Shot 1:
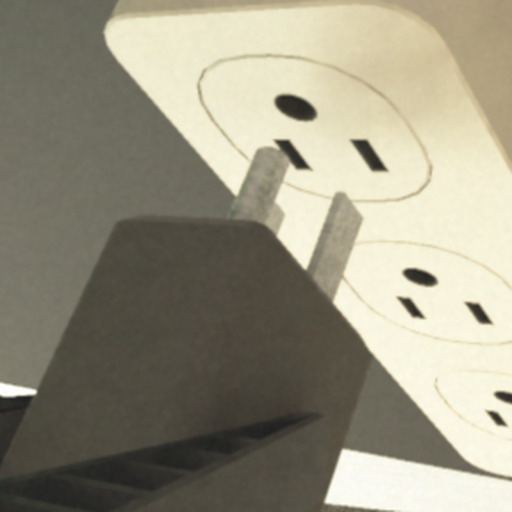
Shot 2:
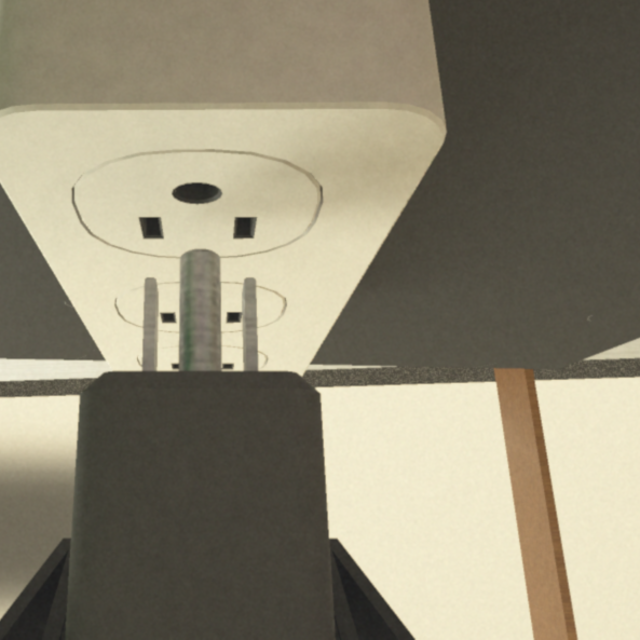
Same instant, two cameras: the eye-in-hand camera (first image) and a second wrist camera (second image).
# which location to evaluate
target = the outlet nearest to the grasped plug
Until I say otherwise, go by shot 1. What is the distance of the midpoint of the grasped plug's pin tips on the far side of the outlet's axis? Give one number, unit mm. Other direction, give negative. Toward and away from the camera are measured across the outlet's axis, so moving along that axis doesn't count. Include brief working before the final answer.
Shot 1: tip at [294, 180], outlet at [314, 133]
Shot 2: tip at [200, 271], outlet at [197, 213]
Let g be the gap along the axis, d the offset away from shot 1's camera, and s the offset to the right in shot 1
s ≈ -0.3 mm
In shot 1 it looks 6.8 mm out along the axis: 0.87 g + 0.5 d = 6.8
In shot 2 it looks 0.3 mm across the axis (right is positive): -0.61 d + 0.79 s = 0.3
Solving: g = 8.3 mm, d = -0.9 mm
=> -0.9
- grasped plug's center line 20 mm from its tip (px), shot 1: [242, 310]
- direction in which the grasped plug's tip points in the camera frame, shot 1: [0.30, -0.84, 0.46]
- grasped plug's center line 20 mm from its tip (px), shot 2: [200, 435]
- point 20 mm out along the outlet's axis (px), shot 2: [197, 365]
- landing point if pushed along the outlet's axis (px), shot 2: [200, 210]
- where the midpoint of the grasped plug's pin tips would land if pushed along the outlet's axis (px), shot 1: [313, 130]
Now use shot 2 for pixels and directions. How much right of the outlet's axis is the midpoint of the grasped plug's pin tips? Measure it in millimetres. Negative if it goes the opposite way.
0.3
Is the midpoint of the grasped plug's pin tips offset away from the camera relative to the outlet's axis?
no
